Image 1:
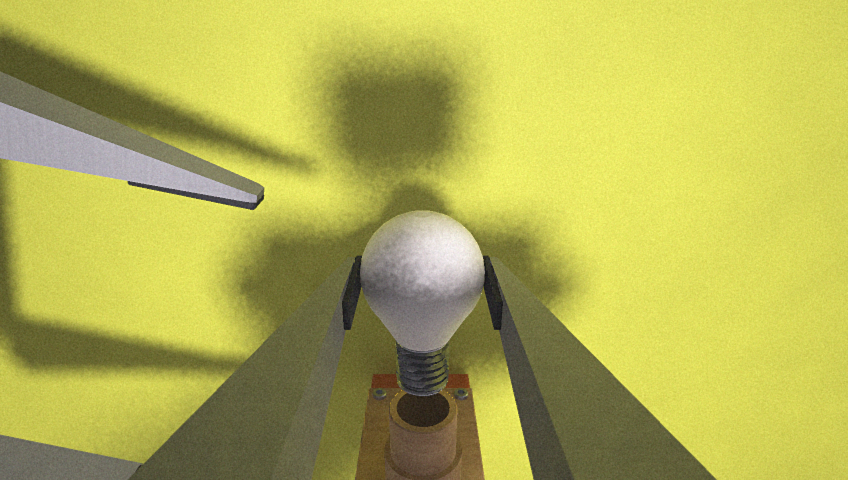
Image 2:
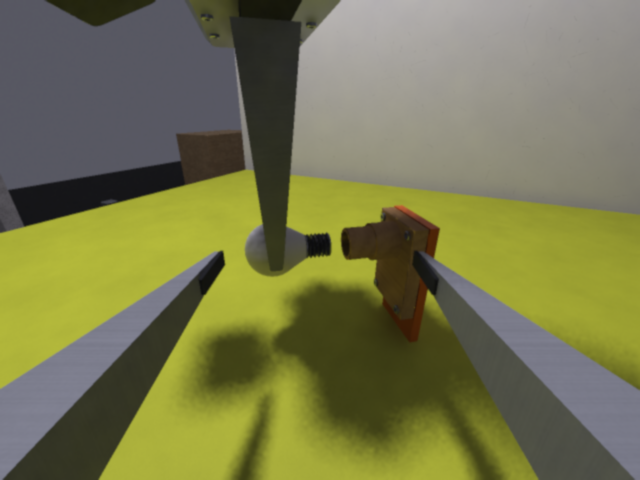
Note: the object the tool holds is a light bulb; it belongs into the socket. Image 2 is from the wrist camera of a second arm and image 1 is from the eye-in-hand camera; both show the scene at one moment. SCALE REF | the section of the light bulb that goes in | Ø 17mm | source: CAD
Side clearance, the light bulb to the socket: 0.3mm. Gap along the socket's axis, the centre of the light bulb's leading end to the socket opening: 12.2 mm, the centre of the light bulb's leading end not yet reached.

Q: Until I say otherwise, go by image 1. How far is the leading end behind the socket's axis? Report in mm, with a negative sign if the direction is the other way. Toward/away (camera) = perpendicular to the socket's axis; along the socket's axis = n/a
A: -1.1
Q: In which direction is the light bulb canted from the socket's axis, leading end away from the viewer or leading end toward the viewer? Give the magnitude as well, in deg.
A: 0°
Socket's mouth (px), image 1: (423, 407)
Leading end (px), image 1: (422, 379)
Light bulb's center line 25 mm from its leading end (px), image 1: (422, 311)
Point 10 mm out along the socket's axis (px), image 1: (423, 382)
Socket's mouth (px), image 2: (345, 243)
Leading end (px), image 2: (328, 244)
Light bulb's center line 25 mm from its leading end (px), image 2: (292, 247)
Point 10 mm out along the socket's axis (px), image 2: (331, 245)
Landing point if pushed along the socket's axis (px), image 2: (345, 242)
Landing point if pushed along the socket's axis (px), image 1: (422, 409)
